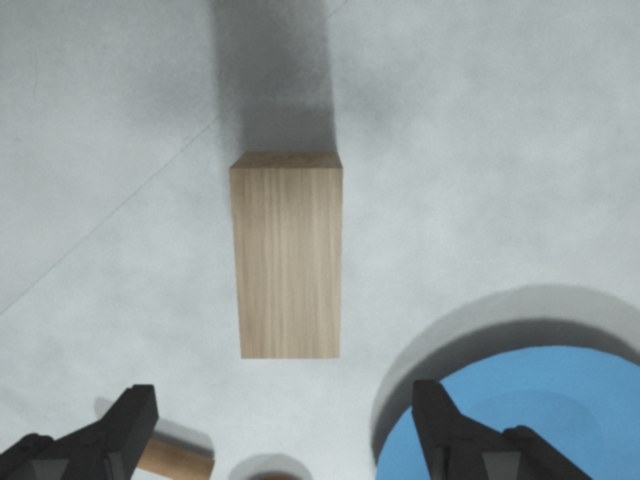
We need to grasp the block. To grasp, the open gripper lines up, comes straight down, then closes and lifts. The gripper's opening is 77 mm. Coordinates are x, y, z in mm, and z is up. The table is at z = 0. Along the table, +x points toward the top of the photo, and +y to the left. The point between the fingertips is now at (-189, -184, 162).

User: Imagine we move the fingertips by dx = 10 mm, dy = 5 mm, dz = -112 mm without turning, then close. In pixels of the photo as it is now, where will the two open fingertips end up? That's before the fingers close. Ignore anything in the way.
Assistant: (215, 243) and (361, 242)

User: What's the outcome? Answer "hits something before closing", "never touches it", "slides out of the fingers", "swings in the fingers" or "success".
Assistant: success

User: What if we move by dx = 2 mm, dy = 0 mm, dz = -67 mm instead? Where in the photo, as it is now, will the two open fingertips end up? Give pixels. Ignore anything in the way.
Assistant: (206, 296) and (381, 294)

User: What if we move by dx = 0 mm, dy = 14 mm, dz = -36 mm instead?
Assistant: (151, 337) and (355, 334)
